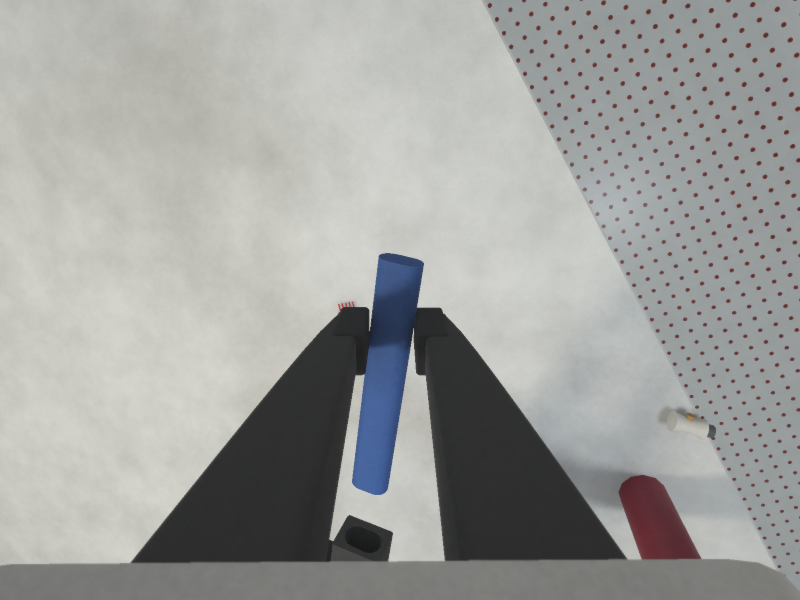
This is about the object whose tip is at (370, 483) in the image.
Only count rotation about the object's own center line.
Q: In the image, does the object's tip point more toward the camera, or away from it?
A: away

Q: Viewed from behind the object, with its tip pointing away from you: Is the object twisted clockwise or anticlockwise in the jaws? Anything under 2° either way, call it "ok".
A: clockwise

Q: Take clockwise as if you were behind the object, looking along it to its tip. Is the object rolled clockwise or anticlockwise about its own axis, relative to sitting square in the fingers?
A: clockwise
